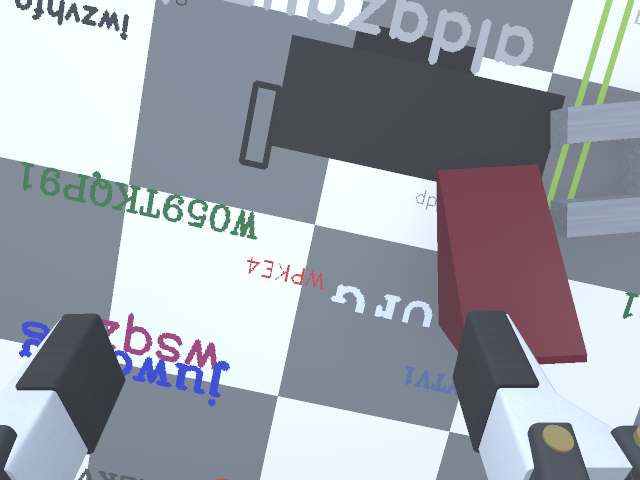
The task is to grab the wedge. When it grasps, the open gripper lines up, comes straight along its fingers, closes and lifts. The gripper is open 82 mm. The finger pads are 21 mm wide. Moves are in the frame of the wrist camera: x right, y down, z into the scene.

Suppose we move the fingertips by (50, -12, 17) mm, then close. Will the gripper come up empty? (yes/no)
no

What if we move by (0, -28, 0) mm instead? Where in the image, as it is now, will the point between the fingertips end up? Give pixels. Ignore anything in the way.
(285, 231)

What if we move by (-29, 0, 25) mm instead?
(193, 327)
